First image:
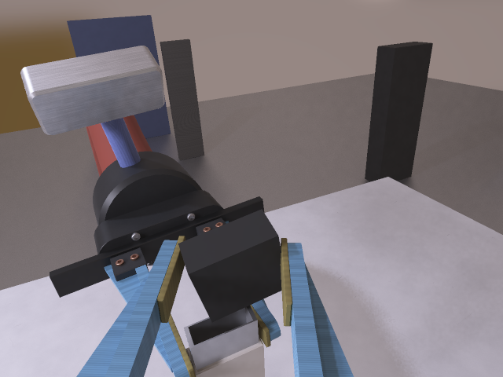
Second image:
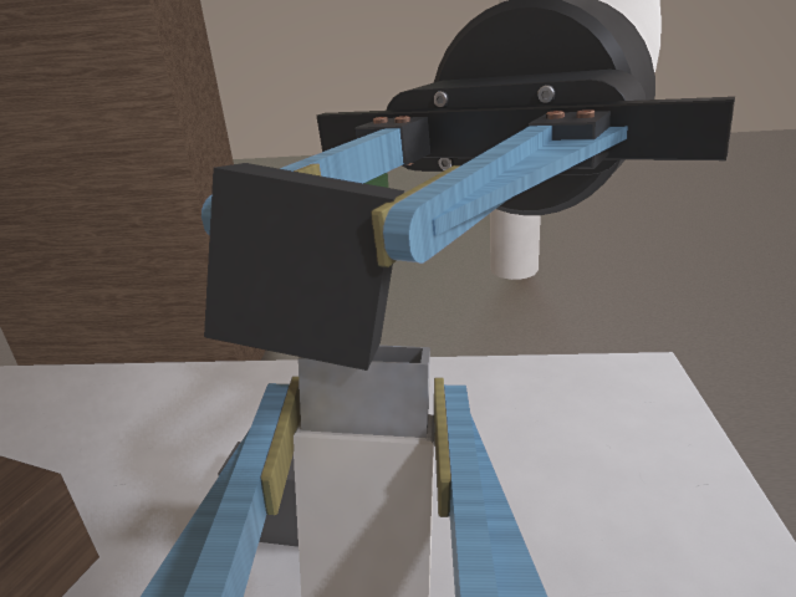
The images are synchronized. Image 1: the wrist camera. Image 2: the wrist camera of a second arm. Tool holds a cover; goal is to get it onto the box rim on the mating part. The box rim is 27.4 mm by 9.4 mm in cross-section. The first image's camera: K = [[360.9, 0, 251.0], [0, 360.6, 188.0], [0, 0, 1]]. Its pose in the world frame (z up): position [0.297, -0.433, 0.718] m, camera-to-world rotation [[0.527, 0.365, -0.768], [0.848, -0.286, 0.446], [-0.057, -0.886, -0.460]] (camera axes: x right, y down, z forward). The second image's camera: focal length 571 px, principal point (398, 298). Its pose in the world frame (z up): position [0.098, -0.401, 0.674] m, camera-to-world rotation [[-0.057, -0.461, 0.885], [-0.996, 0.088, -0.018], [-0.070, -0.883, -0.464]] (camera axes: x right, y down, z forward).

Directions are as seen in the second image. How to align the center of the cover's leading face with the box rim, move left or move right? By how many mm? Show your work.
Leading end at (296, 341), box rim at (365, 352)
Gap along the axis ≈ 4.8 mm
Pushed straight on, it lands at (297, 362)
Its miss has a component of 68.8 px left
Scale that way ≈ 4.79 px/mm
Offset = 68.8 / 4.79 = 14.4 mm
=> right, 14.4 mm
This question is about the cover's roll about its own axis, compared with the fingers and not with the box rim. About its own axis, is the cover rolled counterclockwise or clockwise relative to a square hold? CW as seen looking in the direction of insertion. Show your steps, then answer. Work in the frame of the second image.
Across its leading end, its midline runs from (220, 325) to (374, 356)
Square in the fingers, that would run from (239, 317) to (361, 368)
So it's rolled about 24° counterclockwise
=> counterclockwise
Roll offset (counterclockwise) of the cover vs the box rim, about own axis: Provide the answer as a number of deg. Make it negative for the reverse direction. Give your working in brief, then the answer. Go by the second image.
Across its leading end, its midline runs from (220, 325) to (374, 356)
Matched to the box rim, that would run from (218, 326) to (374, 355)
So it's rolled about 2° clockwise
=> -2
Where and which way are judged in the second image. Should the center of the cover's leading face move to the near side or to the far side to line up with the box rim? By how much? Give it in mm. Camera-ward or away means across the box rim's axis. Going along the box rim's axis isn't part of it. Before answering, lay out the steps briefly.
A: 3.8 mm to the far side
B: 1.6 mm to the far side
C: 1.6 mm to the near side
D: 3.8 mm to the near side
The second image: leading end at (296, 341), box rim at (365, 352)
The first image: leading end at (244, 290), box rim at (220, 323)
Let g be the gap along the axis, d the offset away from the second image's camera, and s the offset to the right in the second image
s ≈ -14.4 mm
In the second image it looks 2.6 mm out along the axis: 0.92 g + 0.39 d + 0.02 s = 2.6
In the first image it looks 10.4 mm out along the axis: 0.53 g - 0.78 d - 0.34 s = 10.4
Solving: g = 4.8 mm, d = -3.8 mm
=> A
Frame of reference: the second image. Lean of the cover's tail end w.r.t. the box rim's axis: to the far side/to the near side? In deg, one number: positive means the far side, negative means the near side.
-1
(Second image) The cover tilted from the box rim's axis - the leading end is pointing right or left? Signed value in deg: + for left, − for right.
8
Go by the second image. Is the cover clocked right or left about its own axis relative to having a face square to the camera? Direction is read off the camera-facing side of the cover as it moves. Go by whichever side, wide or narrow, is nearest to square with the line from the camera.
left
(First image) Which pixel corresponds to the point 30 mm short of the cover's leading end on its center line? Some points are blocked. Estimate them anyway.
(228, 244)
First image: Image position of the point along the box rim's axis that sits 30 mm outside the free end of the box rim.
(212, 274)
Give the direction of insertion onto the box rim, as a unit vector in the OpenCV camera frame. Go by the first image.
[0.04, 0.78, 0.62]
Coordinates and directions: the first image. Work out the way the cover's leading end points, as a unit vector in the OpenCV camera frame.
[0.17, 0.73, 0.66]
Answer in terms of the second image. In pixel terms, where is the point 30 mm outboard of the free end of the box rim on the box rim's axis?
(364, 213)
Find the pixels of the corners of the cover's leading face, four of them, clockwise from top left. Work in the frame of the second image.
(203, 338), (234, 314), (380, 343), (367, 371)
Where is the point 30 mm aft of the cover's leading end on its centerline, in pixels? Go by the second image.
(312, 194)
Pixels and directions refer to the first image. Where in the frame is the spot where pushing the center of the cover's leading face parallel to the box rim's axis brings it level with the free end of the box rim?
(245, 297)
